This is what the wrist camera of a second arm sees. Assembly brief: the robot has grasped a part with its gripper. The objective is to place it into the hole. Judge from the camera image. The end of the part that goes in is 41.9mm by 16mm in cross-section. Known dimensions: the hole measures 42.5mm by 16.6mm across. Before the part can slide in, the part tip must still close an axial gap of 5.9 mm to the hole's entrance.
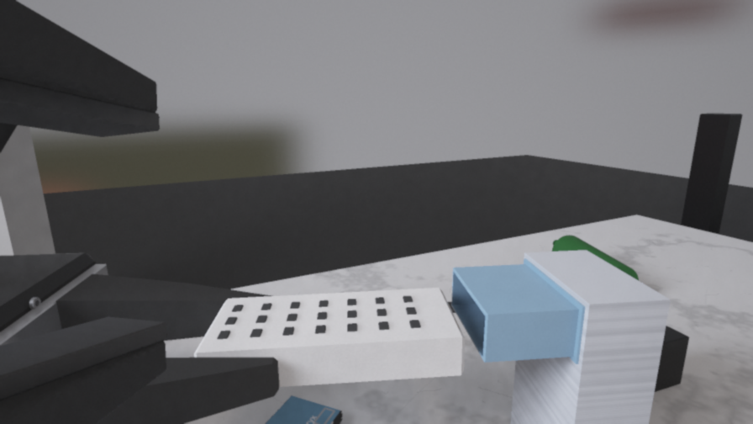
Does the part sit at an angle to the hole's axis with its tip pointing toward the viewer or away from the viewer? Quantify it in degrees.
Toward, 2°
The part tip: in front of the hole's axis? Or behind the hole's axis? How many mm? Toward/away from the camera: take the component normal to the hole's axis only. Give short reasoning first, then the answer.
Tip at (452, 326), hole at (466, 309)
Gap along the axis ≈ 5.9 mm
Pushed straight in, it lands at (466, 326)
Its miss has a component of 2.2 px away from the viewer
Scale that way ≈ 0.69 px/mm
Offset = 2.2 / 0.69 = 3.2 mm
So: Behind, 3.2 mm
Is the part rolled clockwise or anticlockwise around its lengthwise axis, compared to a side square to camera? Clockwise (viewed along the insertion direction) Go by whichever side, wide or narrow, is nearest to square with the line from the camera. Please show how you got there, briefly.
Across its tip, its midline runs from (451, 341) to (452, 312)
Square to the camera, that would run from (453, 343) to (450, 310)
So it's rolled about 31° clockwise
So: Clockwise
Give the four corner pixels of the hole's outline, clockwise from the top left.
(453, 271), (485, 316), (482, 357), (452, 304)
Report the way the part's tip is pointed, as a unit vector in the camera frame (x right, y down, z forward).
[1.00, -0.04, 0.05]
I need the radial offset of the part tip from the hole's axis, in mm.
7.2 mm
